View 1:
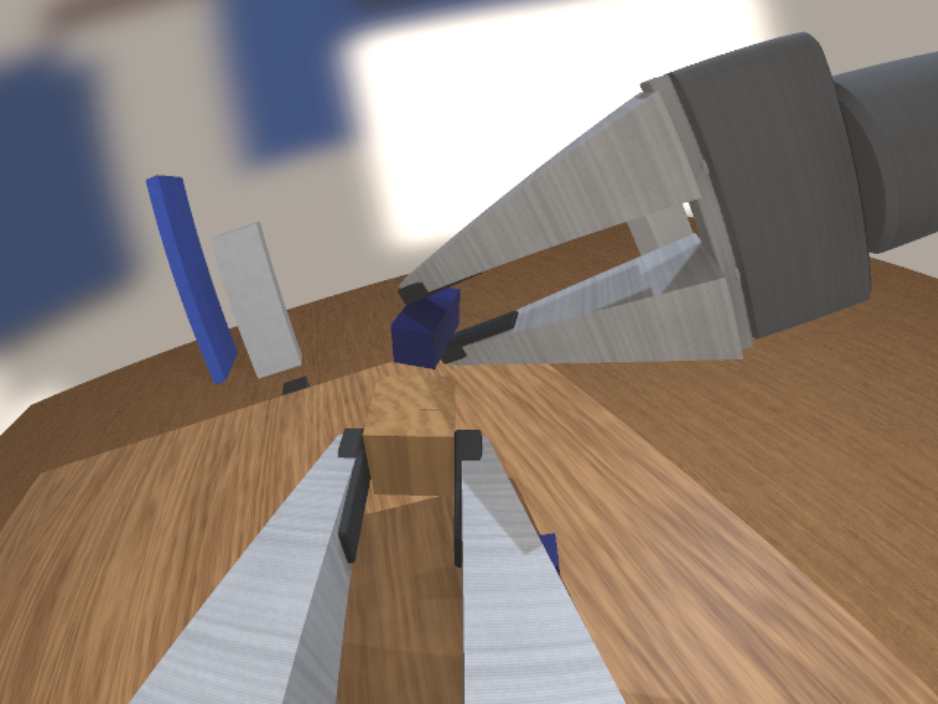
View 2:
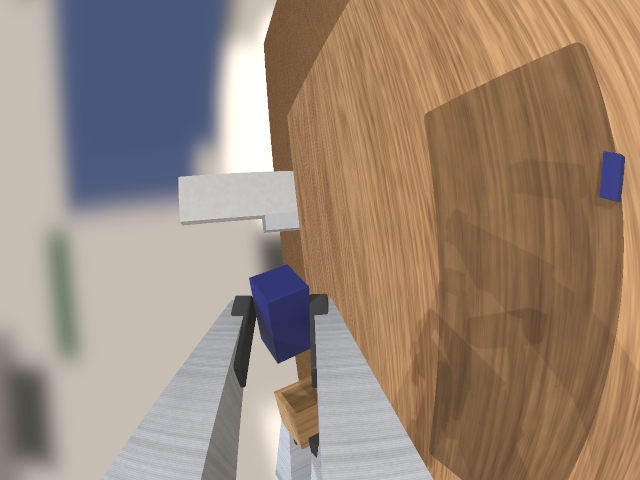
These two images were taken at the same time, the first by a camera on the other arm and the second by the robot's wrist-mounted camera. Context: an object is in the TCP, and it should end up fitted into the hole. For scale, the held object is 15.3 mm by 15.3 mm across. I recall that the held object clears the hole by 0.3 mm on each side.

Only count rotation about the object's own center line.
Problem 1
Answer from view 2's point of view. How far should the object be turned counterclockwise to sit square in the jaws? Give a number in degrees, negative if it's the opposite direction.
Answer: -30.7
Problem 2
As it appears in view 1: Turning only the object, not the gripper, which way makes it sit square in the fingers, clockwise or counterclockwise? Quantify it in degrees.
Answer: counterclockwise, 30.7 degrees
